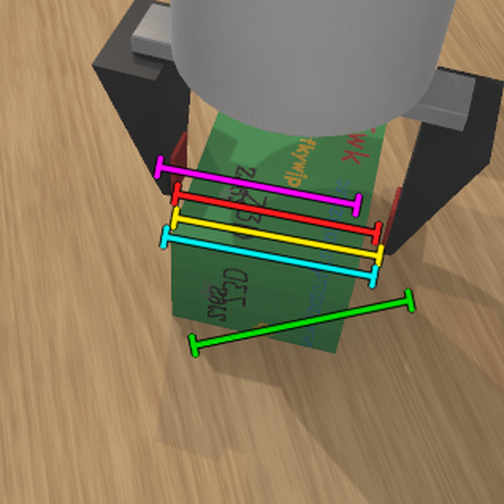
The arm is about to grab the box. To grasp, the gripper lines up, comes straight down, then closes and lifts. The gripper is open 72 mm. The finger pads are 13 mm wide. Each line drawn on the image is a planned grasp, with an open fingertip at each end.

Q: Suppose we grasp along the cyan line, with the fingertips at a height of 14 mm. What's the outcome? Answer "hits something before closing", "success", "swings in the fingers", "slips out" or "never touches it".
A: success
